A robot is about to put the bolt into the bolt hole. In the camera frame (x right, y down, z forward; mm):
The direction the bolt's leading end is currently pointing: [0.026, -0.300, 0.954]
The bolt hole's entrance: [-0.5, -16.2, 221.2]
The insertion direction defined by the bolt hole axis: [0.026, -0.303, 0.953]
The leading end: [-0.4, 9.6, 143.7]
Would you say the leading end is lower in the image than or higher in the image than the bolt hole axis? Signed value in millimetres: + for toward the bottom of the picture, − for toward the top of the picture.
1.0
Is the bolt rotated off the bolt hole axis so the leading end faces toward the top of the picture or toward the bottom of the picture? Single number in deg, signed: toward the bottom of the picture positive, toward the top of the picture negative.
0.2
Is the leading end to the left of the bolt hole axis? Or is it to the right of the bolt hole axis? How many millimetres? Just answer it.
right, 2.2 mm
